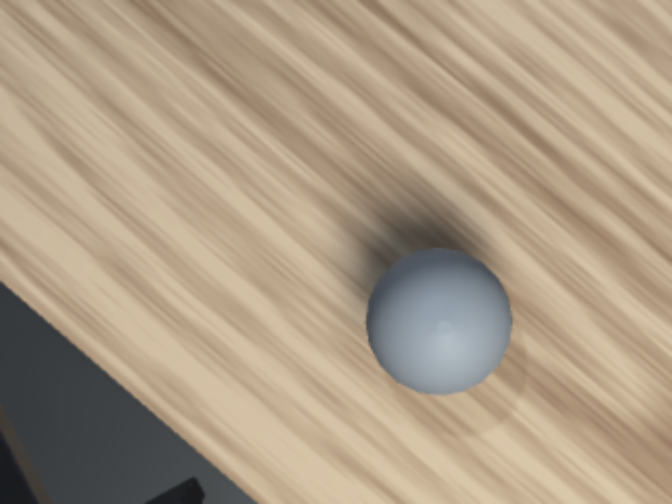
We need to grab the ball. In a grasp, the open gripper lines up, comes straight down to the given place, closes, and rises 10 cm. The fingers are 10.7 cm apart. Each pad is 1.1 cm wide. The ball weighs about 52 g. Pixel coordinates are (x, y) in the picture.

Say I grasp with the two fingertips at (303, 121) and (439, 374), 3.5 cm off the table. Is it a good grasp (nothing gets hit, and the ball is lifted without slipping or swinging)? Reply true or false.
false
